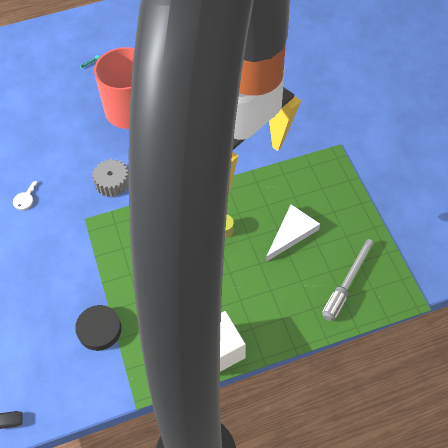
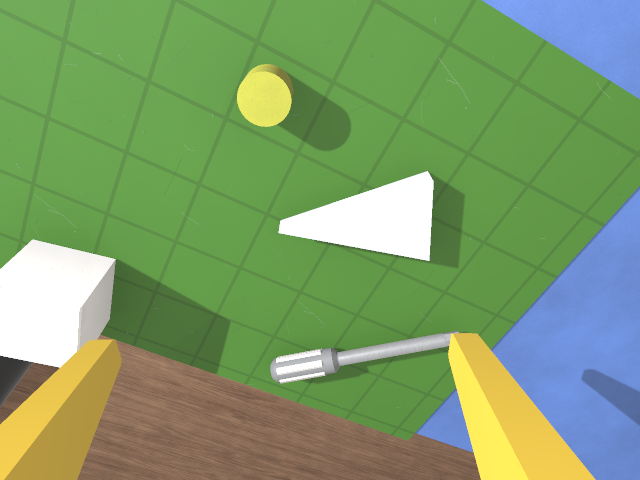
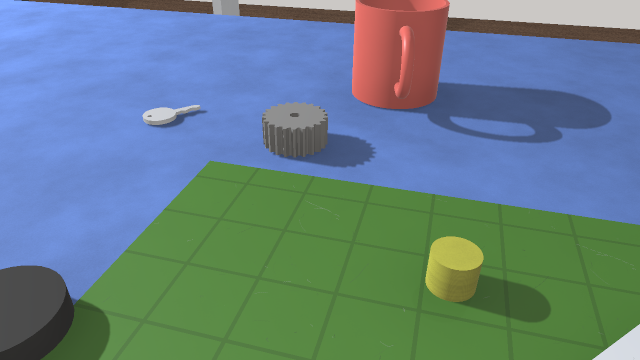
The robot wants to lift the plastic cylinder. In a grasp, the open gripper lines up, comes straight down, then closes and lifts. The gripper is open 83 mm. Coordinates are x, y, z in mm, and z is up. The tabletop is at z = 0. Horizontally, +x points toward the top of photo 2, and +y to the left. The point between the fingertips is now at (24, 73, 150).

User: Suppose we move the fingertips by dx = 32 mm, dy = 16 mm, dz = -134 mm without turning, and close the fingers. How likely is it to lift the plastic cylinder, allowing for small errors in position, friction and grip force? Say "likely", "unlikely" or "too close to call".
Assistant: likely
